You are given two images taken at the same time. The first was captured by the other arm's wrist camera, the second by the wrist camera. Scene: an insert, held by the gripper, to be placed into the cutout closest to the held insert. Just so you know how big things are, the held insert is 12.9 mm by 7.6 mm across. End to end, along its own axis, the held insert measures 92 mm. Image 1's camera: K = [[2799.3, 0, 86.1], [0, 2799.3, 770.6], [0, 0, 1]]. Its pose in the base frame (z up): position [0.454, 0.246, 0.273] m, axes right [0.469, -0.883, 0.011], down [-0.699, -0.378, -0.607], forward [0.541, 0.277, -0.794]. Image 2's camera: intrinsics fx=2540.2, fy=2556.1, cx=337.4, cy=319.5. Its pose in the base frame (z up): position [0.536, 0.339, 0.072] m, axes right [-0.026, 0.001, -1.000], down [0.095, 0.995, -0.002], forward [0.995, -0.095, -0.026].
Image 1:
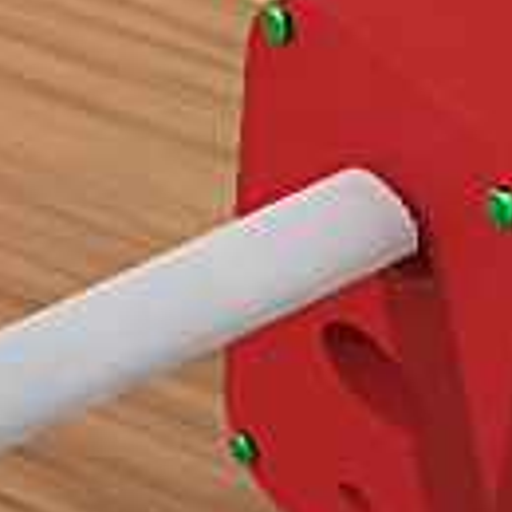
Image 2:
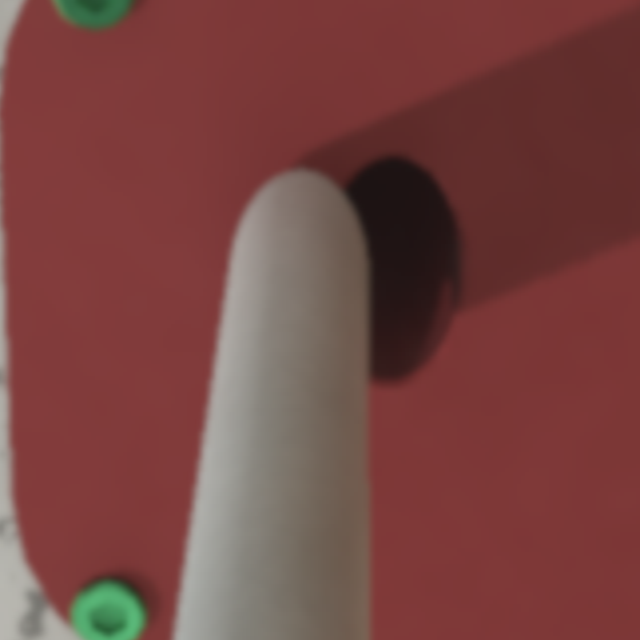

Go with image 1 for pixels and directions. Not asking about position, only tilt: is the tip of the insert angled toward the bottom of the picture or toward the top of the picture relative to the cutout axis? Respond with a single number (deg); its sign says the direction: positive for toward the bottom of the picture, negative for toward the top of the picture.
2
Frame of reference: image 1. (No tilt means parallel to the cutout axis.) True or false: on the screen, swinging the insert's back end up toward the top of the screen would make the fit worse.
True
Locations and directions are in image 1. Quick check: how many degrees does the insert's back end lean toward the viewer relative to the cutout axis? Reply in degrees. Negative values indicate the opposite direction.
1
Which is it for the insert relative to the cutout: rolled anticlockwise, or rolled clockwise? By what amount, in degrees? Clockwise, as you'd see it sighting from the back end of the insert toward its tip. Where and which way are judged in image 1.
clockwise, 1°
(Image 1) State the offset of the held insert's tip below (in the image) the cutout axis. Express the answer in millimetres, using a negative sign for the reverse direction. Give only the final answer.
-3
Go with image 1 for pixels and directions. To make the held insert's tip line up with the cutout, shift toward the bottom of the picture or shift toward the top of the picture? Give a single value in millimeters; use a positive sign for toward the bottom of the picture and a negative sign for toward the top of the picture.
3
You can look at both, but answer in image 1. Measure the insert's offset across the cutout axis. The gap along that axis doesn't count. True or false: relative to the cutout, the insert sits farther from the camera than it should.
False
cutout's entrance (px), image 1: (390, 238)
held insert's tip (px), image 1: (383, 209)
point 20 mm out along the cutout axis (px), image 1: (247, 313)
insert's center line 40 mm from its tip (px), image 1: (82, 351)
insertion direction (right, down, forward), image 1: [0.80, -0.47, 0.37]
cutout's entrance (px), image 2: (392, 272)
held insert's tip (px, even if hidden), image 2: (299, 280)
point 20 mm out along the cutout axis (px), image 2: (410, 406)
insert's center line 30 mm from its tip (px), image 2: (282, 512)
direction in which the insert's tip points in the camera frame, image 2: [0.01, -0.35, 0.94]
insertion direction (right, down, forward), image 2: [-0.02, -0.34, 0.94]
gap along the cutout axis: 2 mm
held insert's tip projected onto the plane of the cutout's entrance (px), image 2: (298, 270)
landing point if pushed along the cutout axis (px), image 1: (395, 202)
